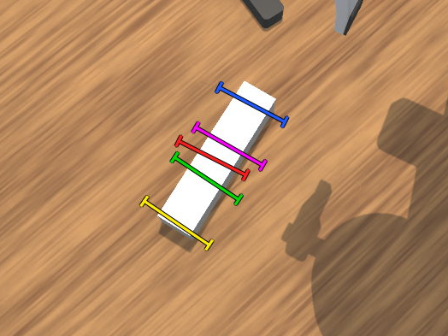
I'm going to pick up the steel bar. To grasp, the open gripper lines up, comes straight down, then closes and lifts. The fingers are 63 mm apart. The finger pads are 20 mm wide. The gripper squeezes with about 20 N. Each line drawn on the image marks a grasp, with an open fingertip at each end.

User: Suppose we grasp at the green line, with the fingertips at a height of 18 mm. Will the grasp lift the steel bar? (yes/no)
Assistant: yes
